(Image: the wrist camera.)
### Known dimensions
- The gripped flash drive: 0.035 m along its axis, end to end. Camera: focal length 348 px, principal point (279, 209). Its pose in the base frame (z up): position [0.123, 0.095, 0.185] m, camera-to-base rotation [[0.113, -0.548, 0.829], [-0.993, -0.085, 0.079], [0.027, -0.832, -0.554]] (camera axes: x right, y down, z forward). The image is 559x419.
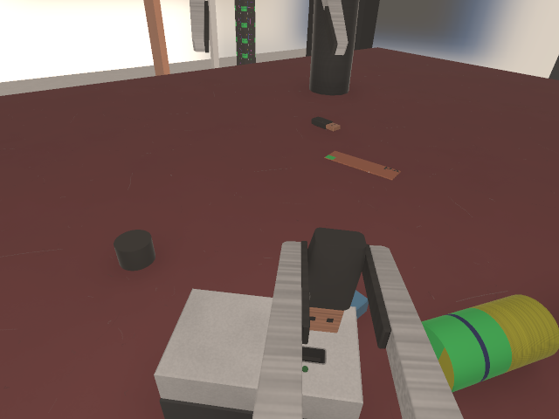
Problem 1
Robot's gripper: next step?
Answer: Tilt the gripped flash drive's top 4 degrees to the left, pivoting on its tip. Roll it 4 degrees clockwise, as seen from its top. Move the gripped flash drive 2.5 mm to the left and 1.4 mm toward the viewer. Then slide it straight in.
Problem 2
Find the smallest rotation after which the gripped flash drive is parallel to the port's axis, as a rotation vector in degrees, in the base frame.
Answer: [-4, 0, 0]
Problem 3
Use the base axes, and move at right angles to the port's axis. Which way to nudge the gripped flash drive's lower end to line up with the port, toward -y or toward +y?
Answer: +y
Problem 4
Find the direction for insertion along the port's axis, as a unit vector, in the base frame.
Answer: [0.00, 0.00, -1.00]
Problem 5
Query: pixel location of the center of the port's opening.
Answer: (305, 354)
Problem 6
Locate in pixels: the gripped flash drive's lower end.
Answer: (317, 325)
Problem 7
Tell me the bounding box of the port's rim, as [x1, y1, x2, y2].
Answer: [285, 344, 325, 363]
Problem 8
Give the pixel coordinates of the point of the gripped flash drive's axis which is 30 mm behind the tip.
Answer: (336, 252)
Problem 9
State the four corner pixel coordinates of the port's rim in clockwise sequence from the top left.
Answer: (287, 344), (325, 349), (325, 363), (285, 358)
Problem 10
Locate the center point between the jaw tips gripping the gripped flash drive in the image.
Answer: (333, 250)
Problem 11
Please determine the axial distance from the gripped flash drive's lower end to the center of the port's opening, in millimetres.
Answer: 13.4 mm
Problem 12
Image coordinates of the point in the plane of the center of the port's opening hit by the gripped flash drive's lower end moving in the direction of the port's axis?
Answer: (313, 351)
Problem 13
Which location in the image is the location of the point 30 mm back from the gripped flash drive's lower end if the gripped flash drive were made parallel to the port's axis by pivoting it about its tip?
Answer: (327, 250)
